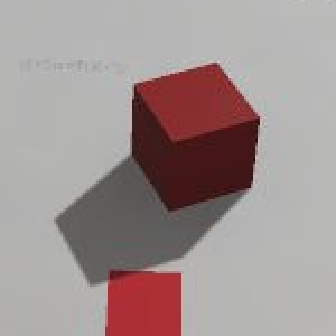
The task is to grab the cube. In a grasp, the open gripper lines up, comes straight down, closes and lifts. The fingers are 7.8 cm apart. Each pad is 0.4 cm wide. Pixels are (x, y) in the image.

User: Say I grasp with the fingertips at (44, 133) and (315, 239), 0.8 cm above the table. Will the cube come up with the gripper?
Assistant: No.
